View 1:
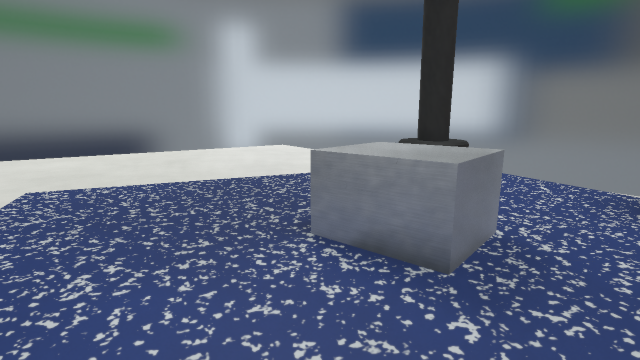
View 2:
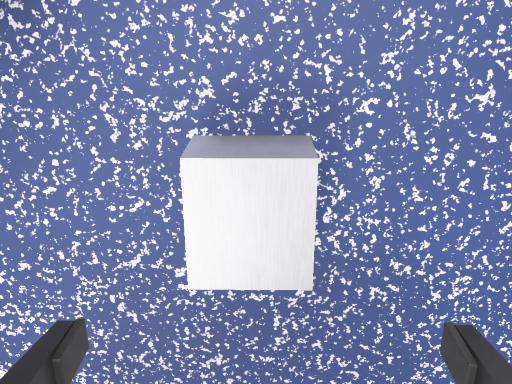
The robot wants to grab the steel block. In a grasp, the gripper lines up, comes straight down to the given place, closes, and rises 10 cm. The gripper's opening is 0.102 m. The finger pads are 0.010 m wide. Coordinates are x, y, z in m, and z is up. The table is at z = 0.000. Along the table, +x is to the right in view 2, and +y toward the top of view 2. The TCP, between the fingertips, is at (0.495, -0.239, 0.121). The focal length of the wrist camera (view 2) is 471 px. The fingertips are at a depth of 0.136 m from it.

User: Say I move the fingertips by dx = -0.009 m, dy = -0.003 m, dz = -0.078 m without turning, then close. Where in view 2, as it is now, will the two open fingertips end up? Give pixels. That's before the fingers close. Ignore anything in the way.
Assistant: (129, 225) and (358, 227)

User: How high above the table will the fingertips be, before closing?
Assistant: 0.042 m

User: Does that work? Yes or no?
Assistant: No
